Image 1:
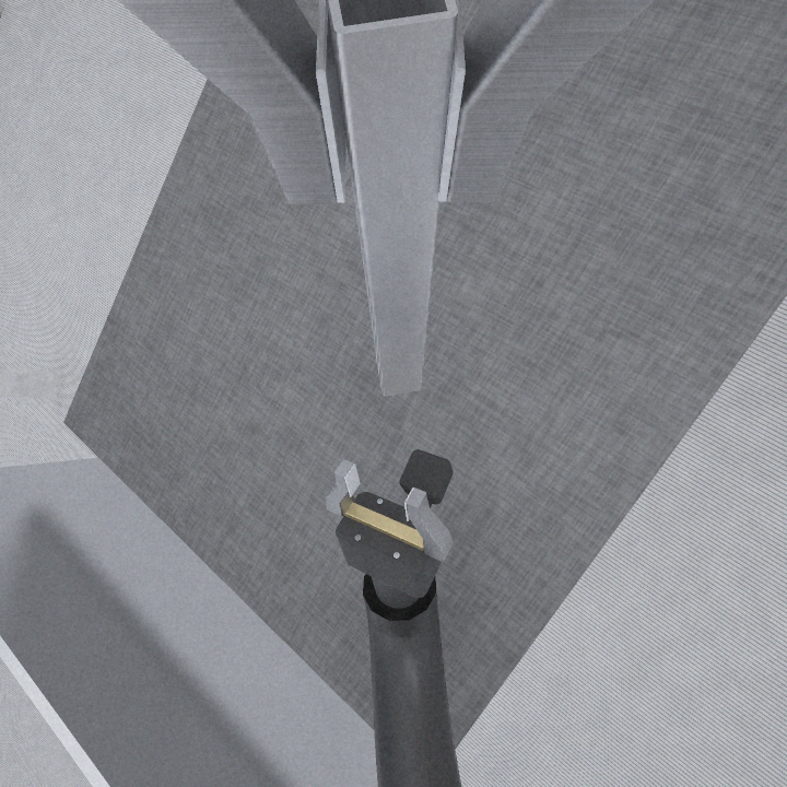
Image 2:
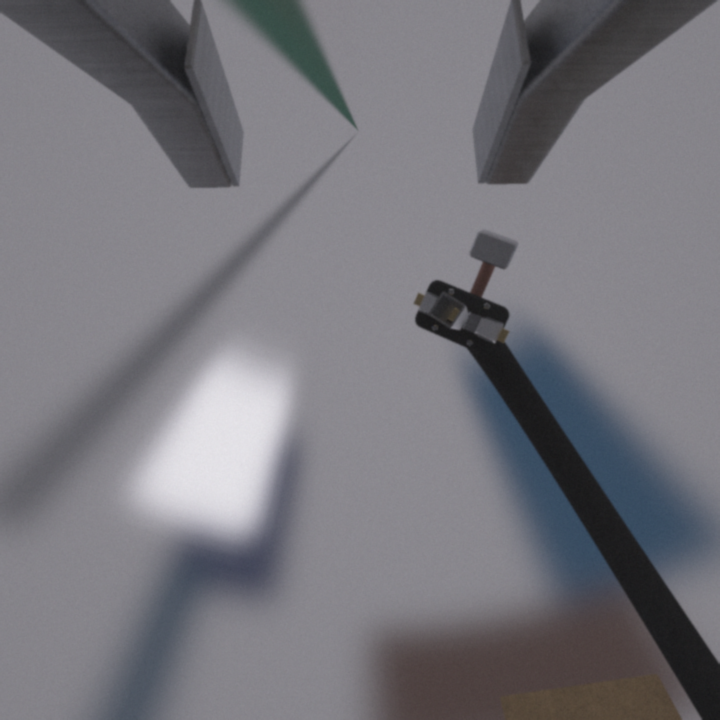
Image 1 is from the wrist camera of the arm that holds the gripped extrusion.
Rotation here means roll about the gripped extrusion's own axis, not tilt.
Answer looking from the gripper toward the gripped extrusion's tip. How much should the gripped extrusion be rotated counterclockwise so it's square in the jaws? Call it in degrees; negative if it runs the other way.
-9
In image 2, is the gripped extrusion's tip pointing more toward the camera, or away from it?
toward
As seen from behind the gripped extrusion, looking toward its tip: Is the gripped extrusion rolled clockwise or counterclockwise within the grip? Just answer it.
counterclockwise
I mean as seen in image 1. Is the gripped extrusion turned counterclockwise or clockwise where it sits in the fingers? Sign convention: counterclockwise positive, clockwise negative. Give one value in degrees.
9
